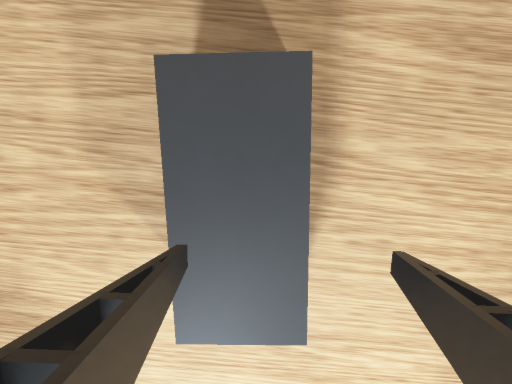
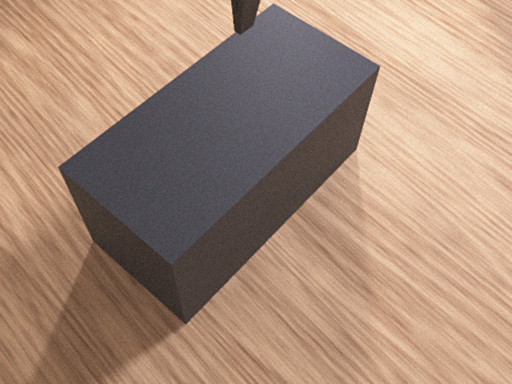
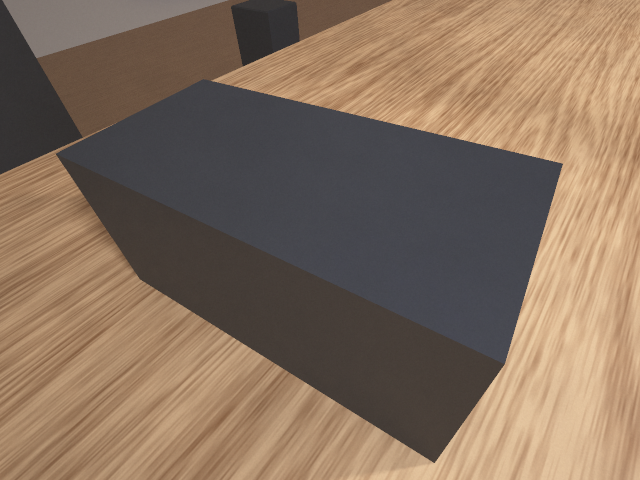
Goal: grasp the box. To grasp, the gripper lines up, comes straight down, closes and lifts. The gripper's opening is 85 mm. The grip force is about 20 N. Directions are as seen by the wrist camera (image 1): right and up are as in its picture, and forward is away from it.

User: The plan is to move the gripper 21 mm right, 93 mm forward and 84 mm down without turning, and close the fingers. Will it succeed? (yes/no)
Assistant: no
